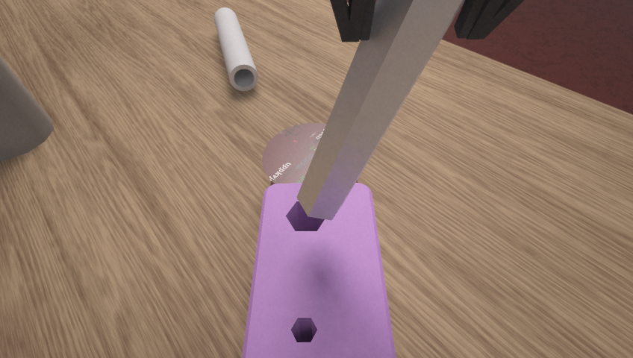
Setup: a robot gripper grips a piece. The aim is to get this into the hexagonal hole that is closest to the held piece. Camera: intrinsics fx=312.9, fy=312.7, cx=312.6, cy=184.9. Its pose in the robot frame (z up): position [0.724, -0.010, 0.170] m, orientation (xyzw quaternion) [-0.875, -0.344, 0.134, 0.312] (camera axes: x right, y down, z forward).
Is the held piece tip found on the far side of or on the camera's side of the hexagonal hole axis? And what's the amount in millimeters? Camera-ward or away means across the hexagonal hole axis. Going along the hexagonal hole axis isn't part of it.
Camera's side, 9.3 mm
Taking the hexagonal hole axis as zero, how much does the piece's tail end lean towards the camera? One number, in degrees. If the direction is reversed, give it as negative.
-1
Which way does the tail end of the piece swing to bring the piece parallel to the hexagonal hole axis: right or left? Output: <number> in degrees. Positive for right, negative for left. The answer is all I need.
-18
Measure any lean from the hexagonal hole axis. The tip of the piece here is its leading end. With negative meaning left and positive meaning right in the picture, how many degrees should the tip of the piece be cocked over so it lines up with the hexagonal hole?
18°
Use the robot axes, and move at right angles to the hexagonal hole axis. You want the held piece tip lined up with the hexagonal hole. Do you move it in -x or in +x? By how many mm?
-x, 10.9 mm
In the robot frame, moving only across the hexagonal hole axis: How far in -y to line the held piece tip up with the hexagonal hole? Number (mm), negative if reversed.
-2.3
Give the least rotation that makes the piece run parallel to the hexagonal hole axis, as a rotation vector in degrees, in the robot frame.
[13, -12, 0]
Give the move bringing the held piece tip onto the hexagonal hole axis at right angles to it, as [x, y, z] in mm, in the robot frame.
[-10.9, 2.3, 0.0]
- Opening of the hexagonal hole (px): (306, 215)
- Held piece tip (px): (319, 201)
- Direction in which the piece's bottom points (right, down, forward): [-0.28, 0.63, 0.72]
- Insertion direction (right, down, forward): [0.02, 0.64, 0.77]
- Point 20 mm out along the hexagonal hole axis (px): (304, 190)
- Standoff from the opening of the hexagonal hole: 23.6 mm
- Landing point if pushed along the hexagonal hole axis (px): (319, 231)
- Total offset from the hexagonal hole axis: 11.2 mm
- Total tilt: 18 degrees
